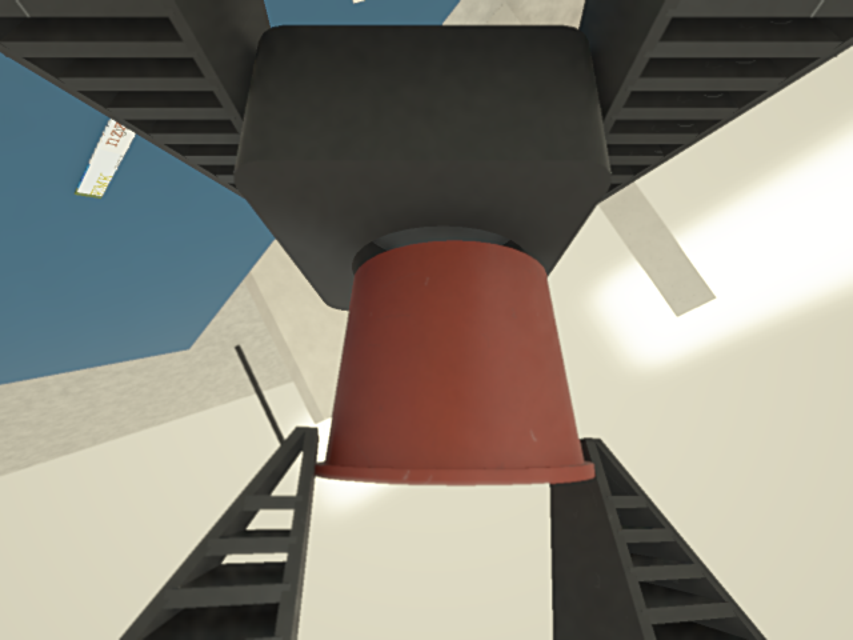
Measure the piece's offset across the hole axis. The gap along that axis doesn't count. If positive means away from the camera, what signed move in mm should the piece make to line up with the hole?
+10.7 mm
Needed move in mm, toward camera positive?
-10.7 mm
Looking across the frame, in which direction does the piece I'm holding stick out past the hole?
To the right.
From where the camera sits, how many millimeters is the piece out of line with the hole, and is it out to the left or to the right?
1.9 mm, to the right
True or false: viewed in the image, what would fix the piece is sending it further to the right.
False
